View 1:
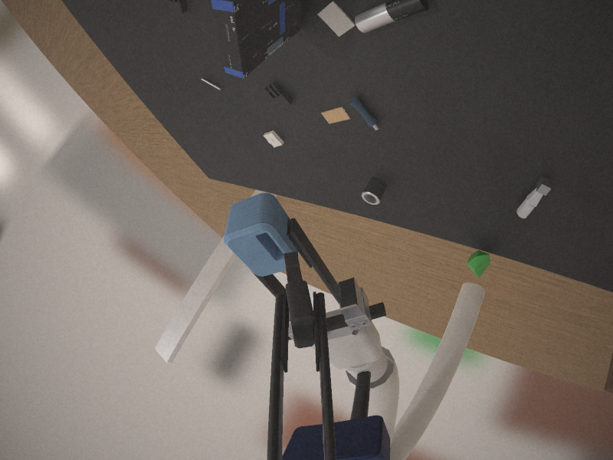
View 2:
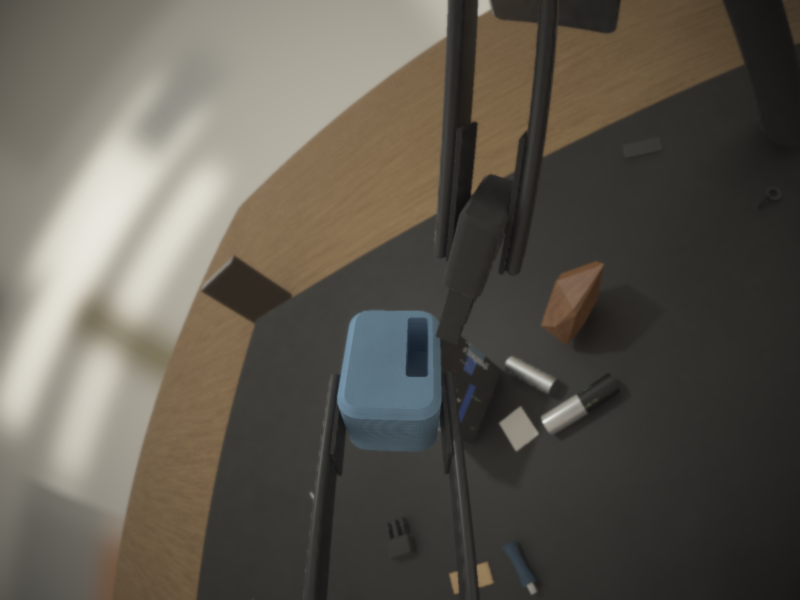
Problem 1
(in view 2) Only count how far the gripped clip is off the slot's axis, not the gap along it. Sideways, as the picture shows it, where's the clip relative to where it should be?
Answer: Too far right
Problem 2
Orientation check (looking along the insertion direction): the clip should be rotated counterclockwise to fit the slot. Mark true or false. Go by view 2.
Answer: True
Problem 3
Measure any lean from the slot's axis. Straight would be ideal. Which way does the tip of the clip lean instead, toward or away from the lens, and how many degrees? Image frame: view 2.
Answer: Toward the lens, 3°
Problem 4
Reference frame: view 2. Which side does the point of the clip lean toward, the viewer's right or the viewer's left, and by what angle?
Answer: The viewer's left, 8°
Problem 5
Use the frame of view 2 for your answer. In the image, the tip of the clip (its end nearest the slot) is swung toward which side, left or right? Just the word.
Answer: left
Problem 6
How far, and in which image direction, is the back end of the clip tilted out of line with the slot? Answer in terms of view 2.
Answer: 8° to the right
